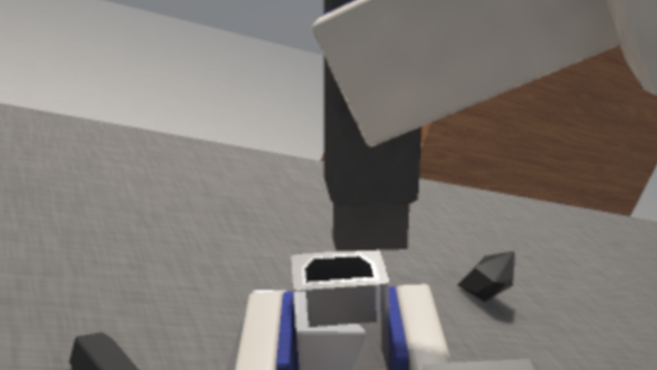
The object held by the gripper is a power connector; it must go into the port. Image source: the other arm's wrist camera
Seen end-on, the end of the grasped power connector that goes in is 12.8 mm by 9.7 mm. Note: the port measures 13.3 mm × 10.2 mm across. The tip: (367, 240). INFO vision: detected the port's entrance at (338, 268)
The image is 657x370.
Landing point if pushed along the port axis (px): (369, 286)

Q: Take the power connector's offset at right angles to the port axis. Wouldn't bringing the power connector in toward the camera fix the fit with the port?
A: No

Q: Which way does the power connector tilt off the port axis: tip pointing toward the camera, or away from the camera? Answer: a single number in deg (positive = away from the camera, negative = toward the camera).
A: -1

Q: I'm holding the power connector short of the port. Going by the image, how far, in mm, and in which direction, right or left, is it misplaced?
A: 5.7 mm, right
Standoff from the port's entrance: 9.5 mm

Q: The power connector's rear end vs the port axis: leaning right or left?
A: Right

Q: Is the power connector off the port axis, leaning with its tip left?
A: Yes
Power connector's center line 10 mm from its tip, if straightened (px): (366, 188)
